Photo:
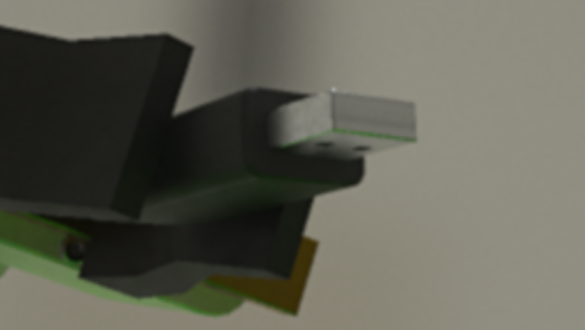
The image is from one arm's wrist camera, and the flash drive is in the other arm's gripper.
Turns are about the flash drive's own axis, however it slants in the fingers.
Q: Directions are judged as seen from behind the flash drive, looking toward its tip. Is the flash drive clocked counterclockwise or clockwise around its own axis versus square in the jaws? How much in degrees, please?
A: Clockwise, 16°
